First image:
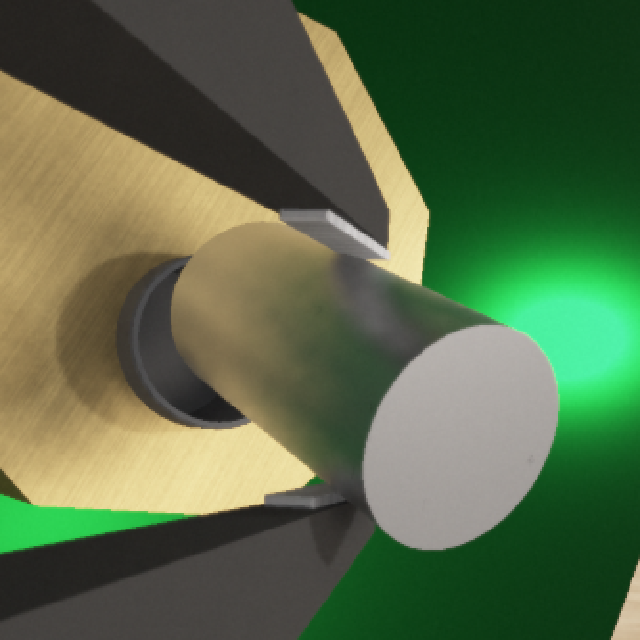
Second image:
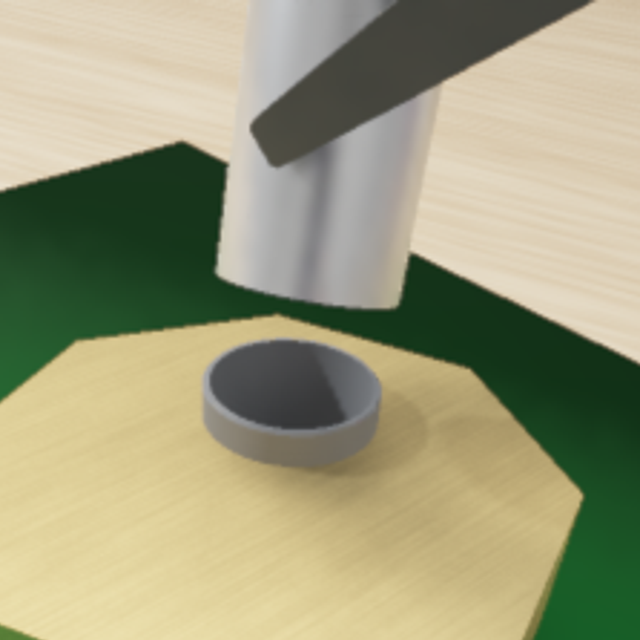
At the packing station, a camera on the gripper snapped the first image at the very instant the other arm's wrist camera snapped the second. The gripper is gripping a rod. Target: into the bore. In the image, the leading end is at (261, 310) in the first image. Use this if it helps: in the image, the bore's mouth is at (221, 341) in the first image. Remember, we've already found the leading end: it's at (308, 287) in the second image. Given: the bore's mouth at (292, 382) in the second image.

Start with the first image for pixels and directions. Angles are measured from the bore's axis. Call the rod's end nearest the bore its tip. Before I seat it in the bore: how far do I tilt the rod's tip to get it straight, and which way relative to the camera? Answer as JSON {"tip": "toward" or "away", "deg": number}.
{"tip": "toward", "deg": 4}
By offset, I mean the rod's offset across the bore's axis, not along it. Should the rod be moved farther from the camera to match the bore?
Yes
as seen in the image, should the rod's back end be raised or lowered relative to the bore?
it should be raised.
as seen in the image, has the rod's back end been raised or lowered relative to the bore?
it's been lowered.
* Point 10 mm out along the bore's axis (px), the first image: (248, 339)
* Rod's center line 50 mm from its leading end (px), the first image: (445, 425)
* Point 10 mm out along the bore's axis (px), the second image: (296, 327)
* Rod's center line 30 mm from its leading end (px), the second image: (344, 57)
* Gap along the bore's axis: 0.0191 m
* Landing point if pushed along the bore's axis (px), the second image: (299, 398)
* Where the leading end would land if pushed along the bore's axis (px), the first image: (208, 316)
